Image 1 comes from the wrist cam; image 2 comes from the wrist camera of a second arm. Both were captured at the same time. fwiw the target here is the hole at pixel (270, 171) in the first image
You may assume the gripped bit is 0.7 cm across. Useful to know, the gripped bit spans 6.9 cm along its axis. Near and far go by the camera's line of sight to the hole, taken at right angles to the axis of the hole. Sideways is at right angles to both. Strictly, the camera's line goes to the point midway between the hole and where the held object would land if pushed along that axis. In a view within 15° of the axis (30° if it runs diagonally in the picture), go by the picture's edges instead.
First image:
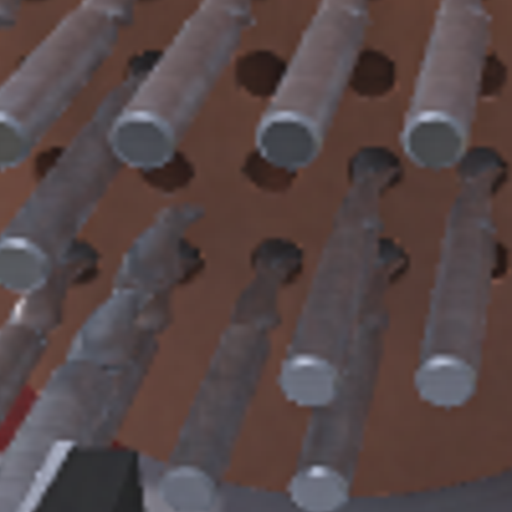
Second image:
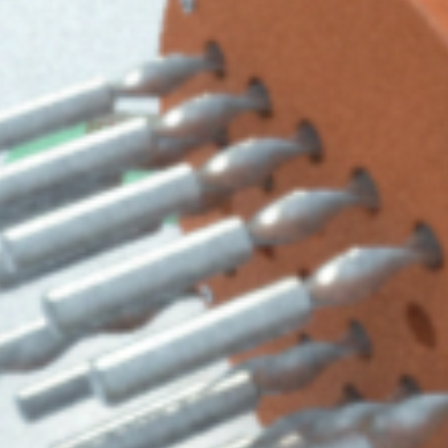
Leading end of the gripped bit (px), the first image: (180, 214)
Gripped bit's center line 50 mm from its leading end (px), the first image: (44, 454)
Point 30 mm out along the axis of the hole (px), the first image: (219, 282)
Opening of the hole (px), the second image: (309, 289)
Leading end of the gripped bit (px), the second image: (192, 287)
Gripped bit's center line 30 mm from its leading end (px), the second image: (32, 351)
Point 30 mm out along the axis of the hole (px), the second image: (156, 353)
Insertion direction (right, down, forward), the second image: [0.84, -0.38, 0.38]
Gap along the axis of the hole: 18.7 mm
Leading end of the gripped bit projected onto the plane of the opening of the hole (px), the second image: (285, 250)
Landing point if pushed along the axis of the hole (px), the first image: (216, 150)

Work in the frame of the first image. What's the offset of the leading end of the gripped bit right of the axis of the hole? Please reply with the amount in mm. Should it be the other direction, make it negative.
-8.4

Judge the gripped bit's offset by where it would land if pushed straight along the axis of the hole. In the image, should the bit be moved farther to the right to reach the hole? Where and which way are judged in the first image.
Yes

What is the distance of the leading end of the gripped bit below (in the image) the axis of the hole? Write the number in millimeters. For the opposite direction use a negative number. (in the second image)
-7.9

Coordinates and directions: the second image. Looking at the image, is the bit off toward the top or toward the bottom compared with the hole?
It's off toward the top of the image.
